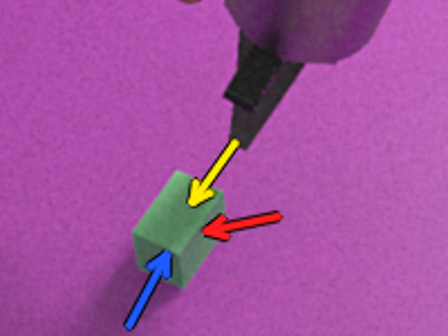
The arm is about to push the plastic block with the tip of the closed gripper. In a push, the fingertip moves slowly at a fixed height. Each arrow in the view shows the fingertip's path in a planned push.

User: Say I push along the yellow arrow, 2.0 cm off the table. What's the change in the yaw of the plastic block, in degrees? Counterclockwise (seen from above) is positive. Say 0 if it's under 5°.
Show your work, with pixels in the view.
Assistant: The push goes from [235, 142] to [192, 202].
In the view, it goes mostly down.
The center of mass is at [180, 229]. Projected to the push's height, it's at [179, 221].
The push's line passes through the center of mass.
Pushing down, through the center of mass, slides it with almost no turn.
Answer: 0
